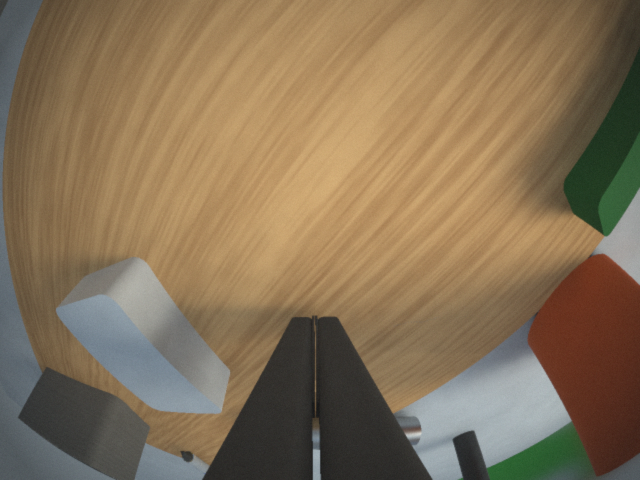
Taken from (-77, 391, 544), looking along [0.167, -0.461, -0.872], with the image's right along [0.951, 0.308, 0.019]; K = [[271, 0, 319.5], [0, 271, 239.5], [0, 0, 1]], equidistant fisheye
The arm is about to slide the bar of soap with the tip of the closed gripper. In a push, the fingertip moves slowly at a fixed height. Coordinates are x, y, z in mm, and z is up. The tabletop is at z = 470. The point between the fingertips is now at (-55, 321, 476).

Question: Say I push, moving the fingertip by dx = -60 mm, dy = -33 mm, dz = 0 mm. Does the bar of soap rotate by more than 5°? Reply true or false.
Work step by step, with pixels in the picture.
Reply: The push goes from (314, 326) to (163, 337).
In the picture, it goes mostly left.
The center of mass is at (144, 349). Projected to the push's height, it's at (149, 341).
The push's line passes through the center of mass.
Pushing left, through the center of mass, slides it with almost no turn.
Answer: false
